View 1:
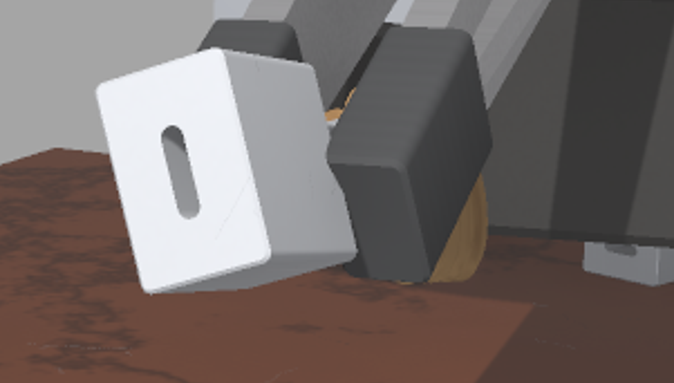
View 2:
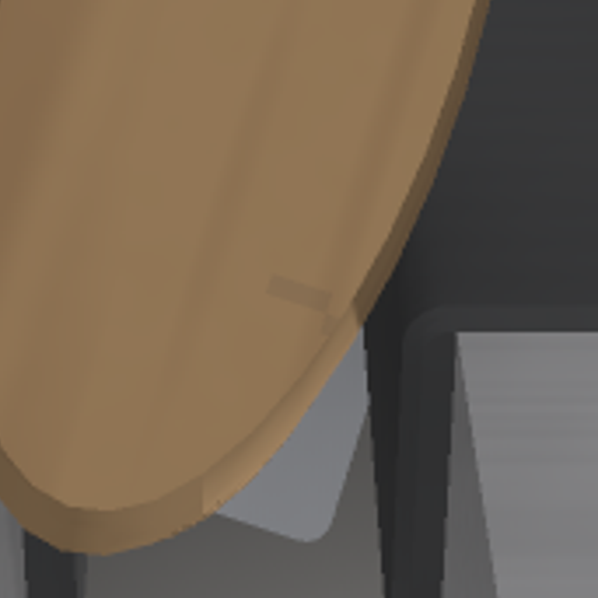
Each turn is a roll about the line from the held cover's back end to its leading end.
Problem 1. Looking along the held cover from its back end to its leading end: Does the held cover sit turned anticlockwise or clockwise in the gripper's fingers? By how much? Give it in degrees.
Clockwise, 18°
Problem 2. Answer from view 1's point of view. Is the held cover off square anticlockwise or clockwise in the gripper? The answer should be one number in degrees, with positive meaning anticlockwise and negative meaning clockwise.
+18
